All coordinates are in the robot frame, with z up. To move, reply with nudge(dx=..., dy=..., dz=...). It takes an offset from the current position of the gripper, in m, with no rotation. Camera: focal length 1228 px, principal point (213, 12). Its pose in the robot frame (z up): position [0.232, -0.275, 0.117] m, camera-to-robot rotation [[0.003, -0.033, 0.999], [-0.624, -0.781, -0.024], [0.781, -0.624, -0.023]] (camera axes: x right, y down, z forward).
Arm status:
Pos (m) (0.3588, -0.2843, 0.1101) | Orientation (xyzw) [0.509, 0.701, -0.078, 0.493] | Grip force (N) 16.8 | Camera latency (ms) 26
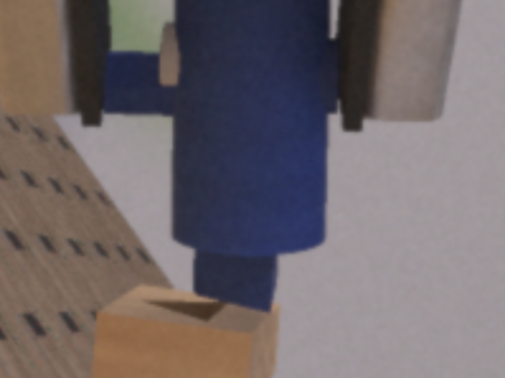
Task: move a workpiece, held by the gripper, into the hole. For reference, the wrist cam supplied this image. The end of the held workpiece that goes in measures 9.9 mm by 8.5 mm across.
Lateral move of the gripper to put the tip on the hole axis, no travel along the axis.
nudge(dx=0.0047, dy=0.0037, dz=-0.0042)
